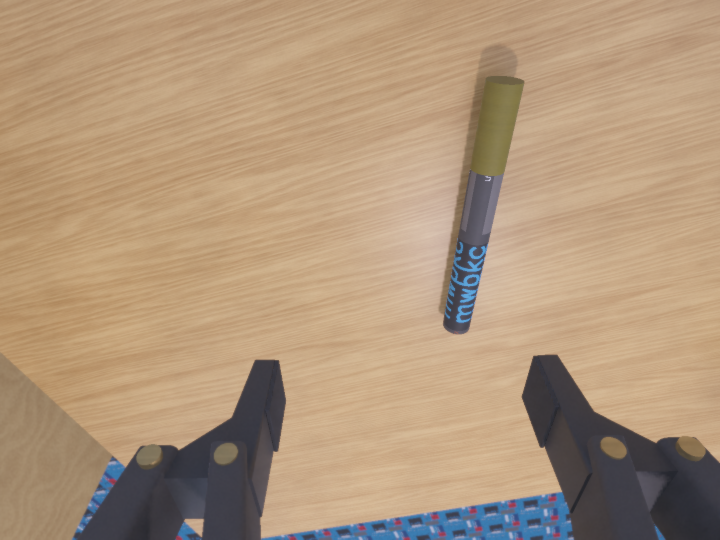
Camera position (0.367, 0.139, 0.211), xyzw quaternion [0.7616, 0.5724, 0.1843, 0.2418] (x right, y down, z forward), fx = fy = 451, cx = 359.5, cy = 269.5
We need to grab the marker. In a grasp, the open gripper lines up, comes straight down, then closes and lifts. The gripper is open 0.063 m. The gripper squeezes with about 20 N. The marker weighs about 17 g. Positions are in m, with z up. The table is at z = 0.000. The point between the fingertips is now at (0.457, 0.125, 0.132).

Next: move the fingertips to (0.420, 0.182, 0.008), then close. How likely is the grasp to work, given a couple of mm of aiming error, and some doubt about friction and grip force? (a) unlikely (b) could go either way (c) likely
b

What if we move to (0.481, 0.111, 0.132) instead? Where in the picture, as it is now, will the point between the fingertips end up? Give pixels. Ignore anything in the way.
(374, 441)

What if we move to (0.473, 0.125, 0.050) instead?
(396, 253)

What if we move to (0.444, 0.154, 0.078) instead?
(467, 209)

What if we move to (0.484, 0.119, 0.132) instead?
(402, 442)

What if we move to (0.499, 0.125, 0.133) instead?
(434, 468)

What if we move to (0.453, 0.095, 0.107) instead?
(299, 325)

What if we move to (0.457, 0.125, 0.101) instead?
(396, 301)

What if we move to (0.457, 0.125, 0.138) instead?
(406, 396)
